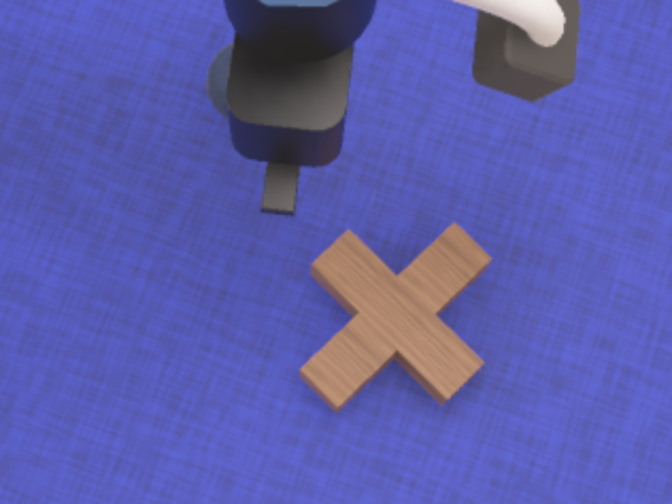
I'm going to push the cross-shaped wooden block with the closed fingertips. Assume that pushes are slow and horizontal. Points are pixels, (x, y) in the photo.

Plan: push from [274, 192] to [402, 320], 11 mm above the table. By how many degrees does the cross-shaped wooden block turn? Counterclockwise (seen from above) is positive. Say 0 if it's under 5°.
0
